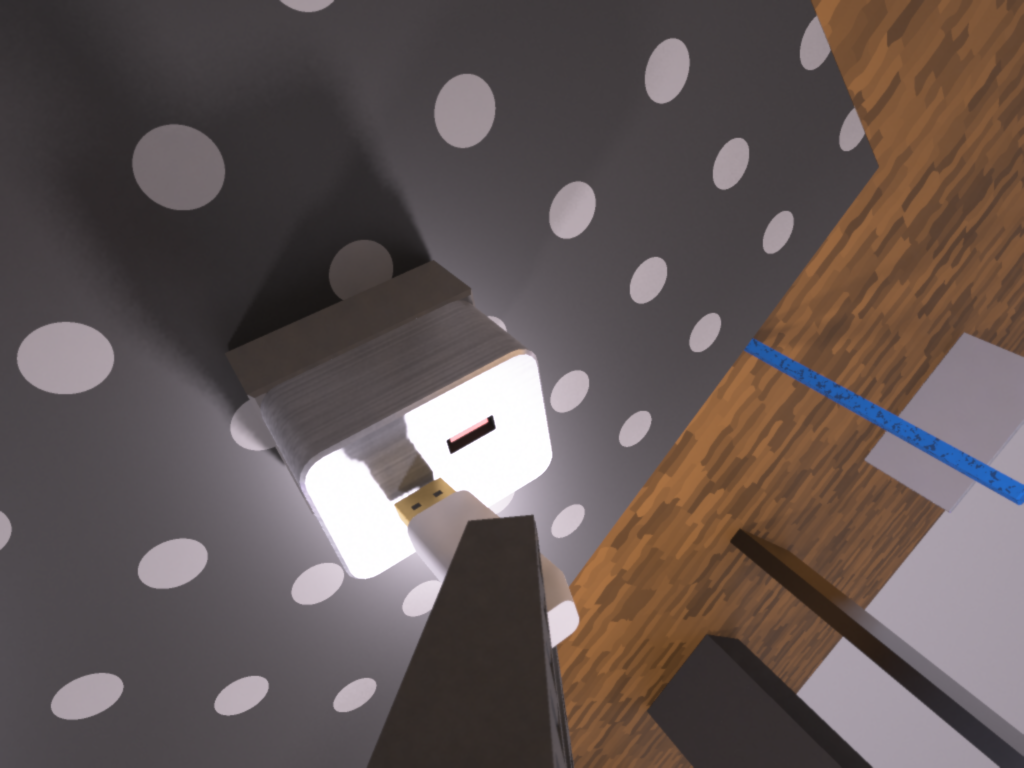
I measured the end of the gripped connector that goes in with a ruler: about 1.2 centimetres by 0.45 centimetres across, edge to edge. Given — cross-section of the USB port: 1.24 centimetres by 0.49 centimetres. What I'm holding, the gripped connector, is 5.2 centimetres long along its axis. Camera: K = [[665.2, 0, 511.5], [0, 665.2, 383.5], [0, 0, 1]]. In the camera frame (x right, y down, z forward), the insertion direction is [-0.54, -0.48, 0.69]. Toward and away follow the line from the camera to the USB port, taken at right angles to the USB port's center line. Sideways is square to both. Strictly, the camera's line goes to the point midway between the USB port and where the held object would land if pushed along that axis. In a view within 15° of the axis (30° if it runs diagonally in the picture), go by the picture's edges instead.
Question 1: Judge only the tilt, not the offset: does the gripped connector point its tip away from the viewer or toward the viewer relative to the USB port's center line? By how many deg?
away, 14°
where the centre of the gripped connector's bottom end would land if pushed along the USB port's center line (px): (416, 492)
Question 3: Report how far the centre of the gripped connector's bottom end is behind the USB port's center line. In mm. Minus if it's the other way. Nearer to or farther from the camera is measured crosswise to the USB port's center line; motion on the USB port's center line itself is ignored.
2.8
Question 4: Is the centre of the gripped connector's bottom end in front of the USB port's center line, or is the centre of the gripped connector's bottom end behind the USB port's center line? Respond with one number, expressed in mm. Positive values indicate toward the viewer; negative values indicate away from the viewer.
-2.8
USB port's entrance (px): (471, 434)
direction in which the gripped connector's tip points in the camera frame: [-0.50, -0.26, 0.83]
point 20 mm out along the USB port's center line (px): (521, 486)
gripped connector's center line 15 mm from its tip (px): (449, 527)
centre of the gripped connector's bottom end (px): (420, 497)
